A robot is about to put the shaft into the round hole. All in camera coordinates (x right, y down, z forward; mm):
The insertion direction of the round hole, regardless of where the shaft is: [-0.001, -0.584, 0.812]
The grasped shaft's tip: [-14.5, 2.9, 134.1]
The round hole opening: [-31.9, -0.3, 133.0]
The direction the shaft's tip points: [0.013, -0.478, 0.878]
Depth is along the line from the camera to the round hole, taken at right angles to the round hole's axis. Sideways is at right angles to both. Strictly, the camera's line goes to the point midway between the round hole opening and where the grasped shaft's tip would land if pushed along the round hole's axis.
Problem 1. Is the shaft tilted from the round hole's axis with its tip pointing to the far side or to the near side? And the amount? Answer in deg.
6.6 degrees to the far side

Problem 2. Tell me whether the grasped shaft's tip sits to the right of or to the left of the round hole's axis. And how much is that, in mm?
17.6 mm right

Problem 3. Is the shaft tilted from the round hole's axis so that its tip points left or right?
Right
